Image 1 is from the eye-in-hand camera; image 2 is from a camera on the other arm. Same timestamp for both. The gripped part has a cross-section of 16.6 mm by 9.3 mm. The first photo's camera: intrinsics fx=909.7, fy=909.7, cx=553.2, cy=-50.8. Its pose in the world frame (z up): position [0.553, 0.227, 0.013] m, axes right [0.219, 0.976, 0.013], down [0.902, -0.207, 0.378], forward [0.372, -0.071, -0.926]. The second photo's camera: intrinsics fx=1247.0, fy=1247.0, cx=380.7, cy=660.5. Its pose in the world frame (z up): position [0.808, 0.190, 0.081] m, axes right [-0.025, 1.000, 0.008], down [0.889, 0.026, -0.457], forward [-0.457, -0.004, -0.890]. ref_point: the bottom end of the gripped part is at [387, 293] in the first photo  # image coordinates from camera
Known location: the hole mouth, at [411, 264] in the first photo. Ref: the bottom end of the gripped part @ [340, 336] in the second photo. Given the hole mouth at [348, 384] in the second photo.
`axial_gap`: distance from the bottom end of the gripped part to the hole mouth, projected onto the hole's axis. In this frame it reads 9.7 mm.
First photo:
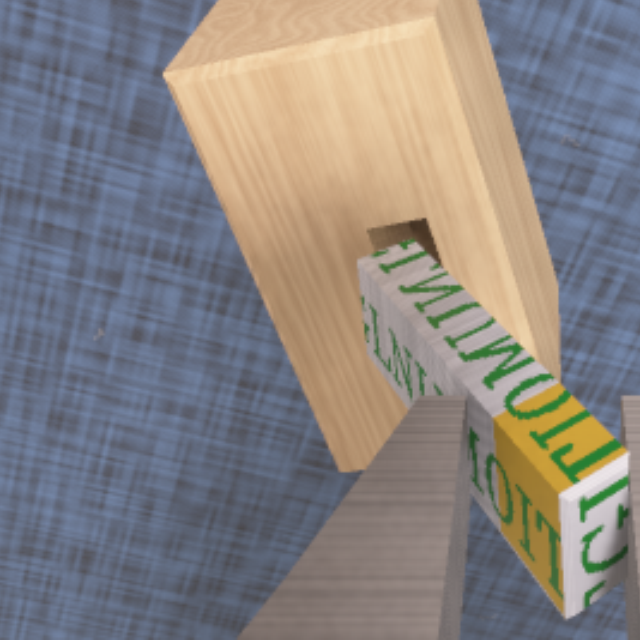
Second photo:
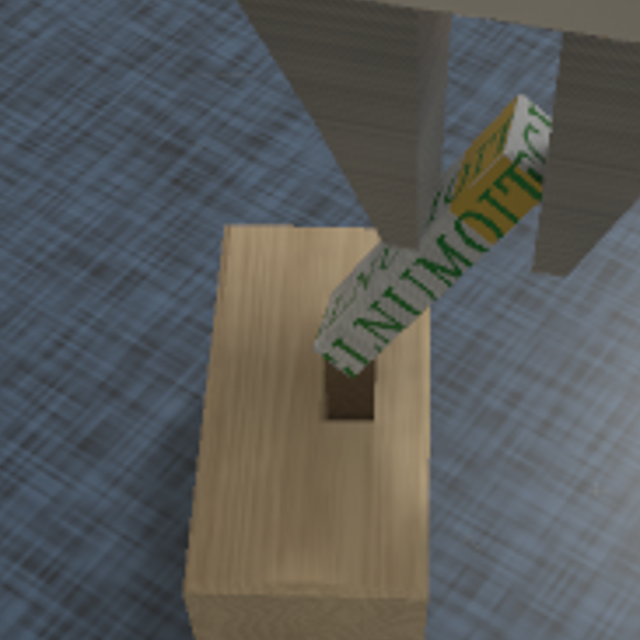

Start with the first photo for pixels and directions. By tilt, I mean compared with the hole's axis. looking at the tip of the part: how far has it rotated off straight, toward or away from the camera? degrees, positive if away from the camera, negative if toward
+17°

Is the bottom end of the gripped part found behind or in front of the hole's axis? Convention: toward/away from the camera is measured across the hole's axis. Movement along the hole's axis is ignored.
in front

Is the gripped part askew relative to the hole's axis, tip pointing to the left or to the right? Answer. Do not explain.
left

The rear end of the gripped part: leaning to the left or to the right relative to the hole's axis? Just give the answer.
right

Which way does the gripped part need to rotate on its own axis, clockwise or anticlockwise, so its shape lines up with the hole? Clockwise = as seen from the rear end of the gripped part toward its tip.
anticlockwise
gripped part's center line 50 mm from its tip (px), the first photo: [575, 509]
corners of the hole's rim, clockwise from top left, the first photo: [366, 229], [426, 217], [454, 299], [396, 309]
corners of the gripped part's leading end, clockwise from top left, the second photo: [332, 299], [365, 322], [348, 375], [314, 351]
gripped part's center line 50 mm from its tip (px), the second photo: [516, 159]
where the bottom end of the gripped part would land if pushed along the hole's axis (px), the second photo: [341, 371]
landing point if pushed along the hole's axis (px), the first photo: [396, 251]

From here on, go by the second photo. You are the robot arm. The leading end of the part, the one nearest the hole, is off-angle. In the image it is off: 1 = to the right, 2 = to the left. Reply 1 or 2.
2

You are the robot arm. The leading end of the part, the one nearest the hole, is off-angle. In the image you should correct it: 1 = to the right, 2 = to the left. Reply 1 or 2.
1
